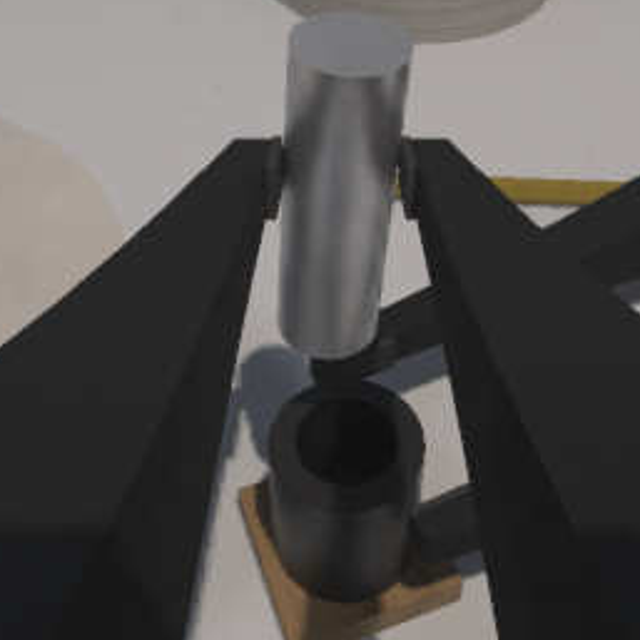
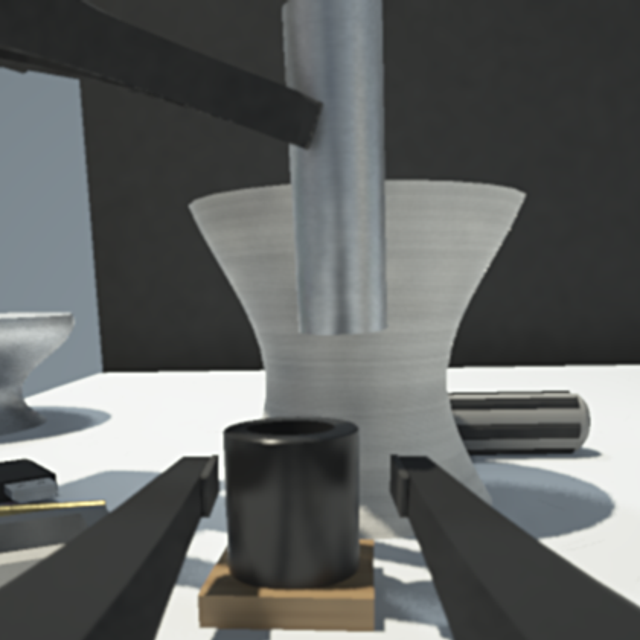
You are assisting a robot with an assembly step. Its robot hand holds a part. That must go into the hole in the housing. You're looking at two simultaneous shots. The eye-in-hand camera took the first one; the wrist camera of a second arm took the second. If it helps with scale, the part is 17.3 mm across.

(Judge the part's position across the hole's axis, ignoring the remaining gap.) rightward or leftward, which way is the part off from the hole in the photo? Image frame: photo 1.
leftward
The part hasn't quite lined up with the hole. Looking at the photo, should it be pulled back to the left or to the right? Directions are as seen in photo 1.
It should be pulled back to the right.
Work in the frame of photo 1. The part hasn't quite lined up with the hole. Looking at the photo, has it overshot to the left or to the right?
It has overshot to the left.
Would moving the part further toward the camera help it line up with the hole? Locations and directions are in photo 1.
Yes
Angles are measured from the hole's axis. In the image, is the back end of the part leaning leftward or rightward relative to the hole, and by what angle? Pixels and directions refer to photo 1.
Rightward, 4°
